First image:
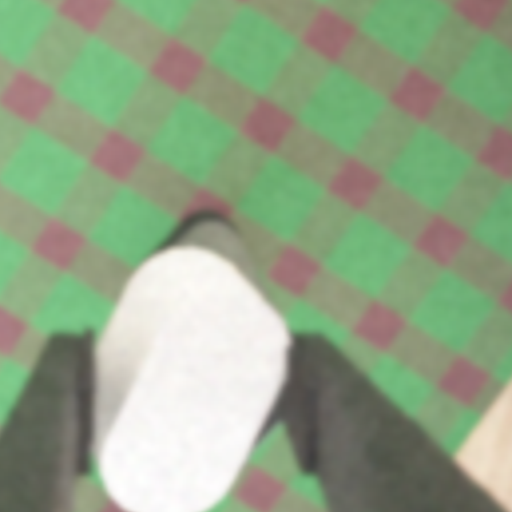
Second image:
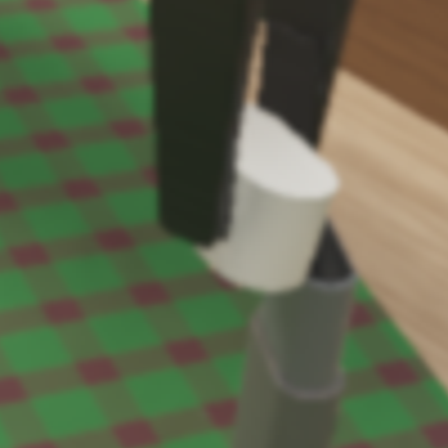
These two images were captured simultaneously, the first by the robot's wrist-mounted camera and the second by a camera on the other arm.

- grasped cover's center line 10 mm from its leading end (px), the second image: [249, 181]
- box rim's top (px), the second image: [316, 246]
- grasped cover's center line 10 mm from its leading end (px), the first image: [182, 386]
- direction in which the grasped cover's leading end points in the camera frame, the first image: [-0.21, -0.26, 0.94]
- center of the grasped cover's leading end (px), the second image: [230, 239]
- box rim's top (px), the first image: [233, 424]
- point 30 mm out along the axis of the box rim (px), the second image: [347, 75]
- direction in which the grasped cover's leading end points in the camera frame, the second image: [-0.29, 0.79, 0.54]
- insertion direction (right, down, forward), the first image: [-0.02, -0.18, 0.98]
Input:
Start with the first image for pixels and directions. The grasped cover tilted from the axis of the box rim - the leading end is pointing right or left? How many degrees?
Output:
9 deg left
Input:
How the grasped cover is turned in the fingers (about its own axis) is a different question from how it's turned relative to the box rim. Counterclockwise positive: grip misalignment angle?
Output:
-26°
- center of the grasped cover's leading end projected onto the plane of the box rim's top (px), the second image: [229, 248]
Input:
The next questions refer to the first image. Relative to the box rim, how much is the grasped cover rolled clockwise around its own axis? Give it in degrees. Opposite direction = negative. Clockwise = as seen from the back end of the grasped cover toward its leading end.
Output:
-18
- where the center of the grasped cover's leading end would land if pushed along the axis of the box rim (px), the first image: [160, 348]
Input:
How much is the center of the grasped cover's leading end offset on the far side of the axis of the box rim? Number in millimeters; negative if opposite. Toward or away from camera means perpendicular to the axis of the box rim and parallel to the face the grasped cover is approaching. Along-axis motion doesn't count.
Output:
-11.8
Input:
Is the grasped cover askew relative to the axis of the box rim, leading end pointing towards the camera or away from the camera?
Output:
towards
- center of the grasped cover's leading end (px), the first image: [161, 353]
